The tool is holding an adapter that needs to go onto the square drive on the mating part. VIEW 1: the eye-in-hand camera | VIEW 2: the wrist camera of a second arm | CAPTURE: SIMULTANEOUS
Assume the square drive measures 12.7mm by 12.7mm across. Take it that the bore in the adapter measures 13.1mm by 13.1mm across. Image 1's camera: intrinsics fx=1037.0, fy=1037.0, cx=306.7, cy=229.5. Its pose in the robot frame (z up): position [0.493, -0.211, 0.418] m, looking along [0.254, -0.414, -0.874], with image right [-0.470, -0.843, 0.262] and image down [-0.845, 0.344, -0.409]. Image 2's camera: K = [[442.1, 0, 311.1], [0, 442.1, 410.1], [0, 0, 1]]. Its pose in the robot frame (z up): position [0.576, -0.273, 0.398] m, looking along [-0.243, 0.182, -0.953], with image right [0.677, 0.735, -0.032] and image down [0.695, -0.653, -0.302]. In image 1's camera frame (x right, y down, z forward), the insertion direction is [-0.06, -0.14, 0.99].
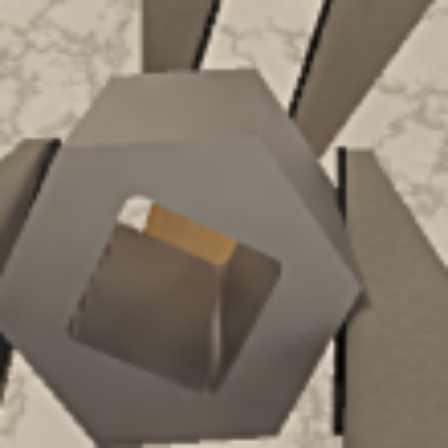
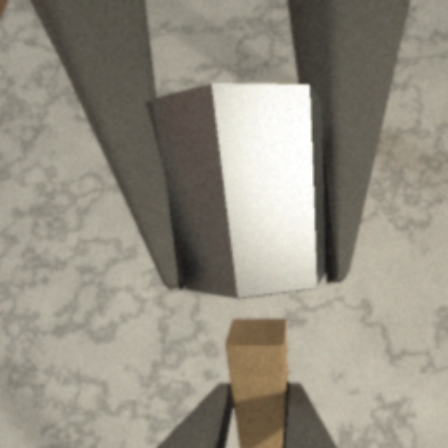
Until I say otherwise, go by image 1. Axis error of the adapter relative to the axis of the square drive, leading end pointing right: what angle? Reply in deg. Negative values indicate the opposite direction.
1
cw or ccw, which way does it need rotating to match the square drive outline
ccw
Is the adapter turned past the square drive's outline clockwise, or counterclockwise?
clockwise
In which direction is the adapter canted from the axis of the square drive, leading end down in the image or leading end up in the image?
Up
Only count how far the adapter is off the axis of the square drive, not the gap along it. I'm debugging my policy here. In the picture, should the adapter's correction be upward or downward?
Downward
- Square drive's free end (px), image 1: (204, 215)
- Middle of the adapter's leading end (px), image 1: (194, 190)
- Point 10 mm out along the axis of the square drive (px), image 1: (201, 226)
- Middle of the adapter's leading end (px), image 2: (259, 281)
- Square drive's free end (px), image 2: (256, 331)
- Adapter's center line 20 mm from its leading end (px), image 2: (248, 168)
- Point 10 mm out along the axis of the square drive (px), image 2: (253, 288)
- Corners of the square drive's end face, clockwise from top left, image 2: (232, 318), (286, 318), (283, 345), (224, 345)
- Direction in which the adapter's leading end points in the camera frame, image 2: [0.05, 0.89, 0.46]
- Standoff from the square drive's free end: 1.31 cm
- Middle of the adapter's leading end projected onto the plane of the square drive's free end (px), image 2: (263, 339)
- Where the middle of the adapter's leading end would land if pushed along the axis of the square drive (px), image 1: (199, 179)
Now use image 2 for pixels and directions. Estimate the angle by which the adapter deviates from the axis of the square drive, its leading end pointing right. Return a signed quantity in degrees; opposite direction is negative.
1
